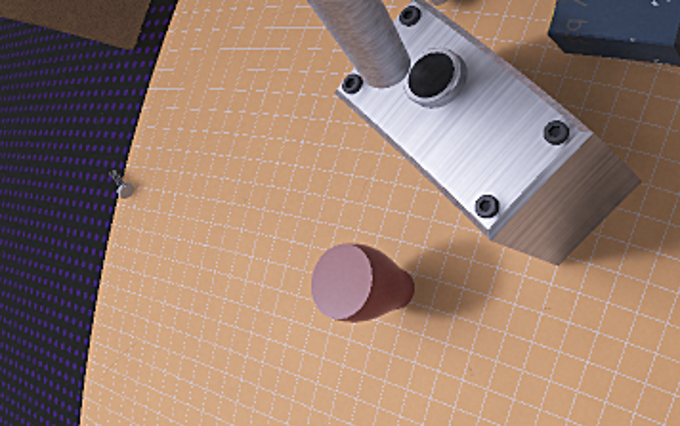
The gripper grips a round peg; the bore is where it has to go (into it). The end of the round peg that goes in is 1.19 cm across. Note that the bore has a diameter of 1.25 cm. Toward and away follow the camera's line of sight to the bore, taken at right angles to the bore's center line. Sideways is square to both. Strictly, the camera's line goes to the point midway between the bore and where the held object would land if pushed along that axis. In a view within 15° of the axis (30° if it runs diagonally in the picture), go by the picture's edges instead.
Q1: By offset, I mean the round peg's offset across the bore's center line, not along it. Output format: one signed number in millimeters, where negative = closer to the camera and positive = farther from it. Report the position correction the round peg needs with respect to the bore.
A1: -5.4
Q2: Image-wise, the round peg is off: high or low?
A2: Low
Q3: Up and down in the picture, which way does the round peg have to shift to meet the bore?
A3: Up
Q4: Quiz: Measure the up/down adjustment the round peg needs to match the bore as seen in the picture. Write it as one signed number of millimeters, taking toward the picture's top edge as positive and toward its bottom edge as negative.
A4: +4.1 mm
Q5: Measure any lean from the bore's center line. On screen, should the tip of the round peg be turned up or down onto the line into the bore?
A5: up
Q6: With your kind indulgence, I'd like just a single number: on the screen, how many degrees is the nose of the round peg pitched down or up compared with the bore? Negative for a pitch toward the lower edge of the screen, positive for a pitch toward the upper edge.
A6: -13°
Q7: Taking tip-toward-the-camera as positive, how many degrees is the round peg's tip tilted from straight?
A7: -16 degrees
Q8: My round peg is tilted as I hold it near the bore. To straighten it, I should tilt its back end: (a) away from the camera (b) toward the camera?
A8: a
